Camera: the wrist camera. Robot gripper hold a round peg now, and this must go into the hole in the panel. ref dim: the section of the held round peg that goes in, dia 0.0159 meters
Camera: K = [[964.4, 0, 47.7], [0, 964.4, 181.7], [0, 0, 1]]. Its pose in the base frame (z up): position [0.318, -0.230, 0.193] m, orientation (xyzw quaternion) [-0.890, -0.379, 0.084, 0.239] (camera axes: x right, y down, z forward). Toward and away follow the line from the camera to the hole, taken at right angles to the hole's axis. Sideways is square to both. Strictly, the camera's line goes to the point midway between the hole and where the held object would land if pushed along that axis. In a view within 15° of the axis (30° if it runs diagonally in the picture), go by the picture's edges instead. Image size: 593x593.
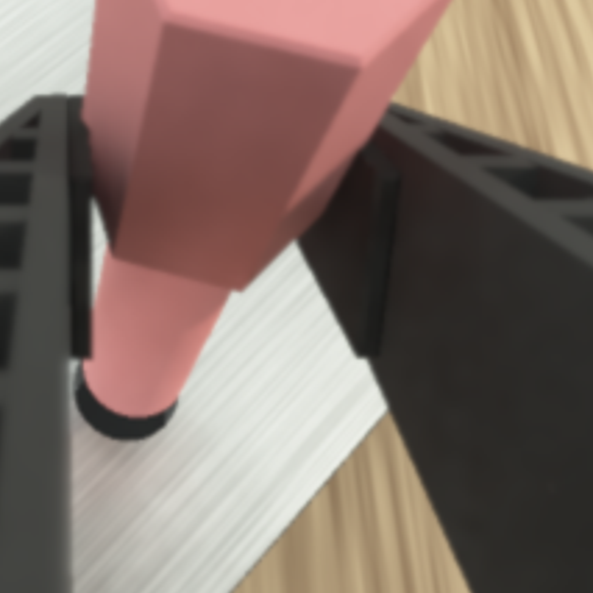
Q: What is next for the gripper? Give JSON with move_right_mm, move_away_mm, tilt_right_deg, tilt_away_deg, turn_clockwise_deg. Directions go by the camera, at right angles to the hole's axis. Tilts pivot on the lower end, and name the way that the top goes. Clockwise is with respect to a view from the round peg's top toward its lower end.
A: {"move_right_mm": -0.2, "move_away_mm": -0.4, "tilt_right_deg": 0, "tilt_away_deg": 0, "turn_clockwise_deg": 0}
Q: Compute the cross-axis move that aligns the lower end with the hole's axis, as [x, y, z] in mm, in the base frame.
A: [-0.1, -0.4, 0.0]
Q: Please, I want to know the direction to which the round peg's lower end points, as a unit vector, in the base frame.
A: [0.00, 0.00, -1.00]
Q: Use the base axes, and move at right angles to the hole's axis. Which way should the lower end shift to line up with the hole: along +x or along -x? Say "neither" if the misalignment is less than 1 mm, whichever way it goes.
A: neither
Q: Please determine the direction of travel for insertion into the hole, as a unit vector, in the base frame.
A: [0.00, 0.00, -1.00]
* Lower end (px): [135, 365]
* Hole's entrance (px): [125, 388]
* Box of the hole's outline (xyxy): [73, 337, 179, 441]
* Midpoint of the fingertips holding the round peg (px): [193, 170]
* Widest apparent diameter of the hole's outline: 108 px
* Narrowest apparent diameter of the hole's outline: 102 px
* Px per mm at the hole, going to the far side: 5.9
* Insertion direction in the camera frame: [-0.03, 0.49, 0.87]
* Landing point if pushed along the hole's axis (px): [128, 386]
